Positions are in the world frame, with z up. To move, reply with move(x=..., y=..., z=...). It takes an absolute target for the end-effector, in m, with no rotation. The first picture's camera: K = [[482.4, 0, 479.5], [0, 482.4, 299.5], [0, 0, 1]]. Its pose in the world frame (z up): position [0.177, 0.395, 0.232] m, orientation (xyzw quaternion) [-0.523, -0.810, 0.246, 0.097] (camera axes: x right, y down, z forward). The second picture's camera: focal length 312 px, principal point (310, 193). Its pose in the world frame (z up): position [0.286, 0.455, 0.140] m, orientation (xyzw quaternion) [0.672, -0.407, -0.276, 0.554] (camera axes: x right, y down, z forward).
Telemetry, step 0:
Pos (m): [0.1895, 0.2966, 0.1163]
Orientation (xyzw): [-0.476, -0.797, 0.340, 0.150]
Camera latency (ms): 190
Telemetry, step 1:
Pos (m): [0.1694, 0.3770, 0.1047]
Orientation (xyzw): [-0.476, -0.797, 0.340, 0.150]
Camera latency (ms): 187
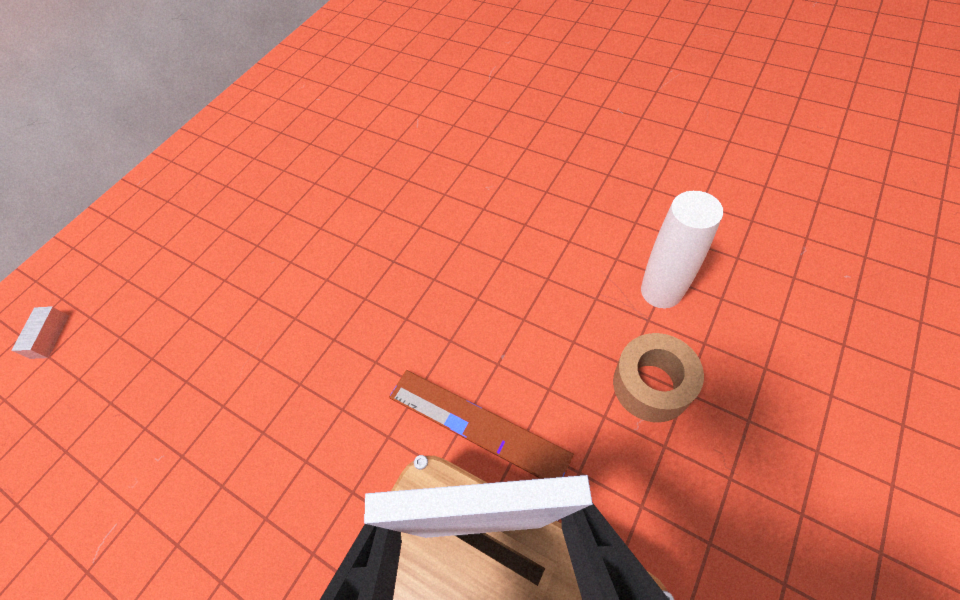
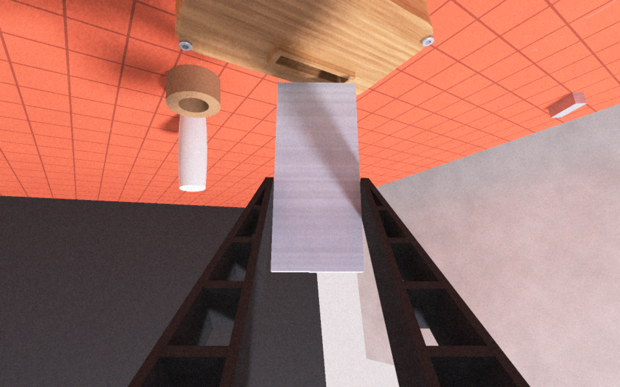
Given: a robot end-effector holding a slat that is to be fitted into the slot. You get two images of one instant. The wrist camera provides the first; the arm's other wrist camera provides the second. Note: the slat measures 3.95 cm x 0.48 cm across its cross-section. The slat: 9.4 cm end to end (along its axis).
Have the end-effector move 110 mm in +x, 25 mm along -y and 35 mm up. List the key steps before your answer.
Now at [0.1694, 0.3770, 0.1047]
Move by [0.1100, -0.0250, 0.0350]
x: 0.1694 + 0.1100 = 0.2794
y: 0.3770 - 0.0250 = 0.3520
z: 0.1047 + 0.0350 = 0.1397
Answer: move(x=0.2794, y=0.3520, z=0.1397)
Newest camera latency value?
187 ms
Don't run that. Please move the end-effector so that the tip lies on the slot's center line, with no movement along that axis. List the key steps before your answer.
Now at [0.1694, 0.3770, 0.1047]
Move by [0.0046, 0.0041, 0.0000]
x: 0.1694 + 0.0046 = 0.1740
y: 0.3770 + 0.0041 = 0.3811
z: 0.1047 + 0.0000 = 0.1047
Answer: move(x=0.1740, y=0.3811, z=0.1047)
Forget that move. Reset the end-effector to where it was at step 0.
move(x=0.1895, y=0.2966, z=0.1163)
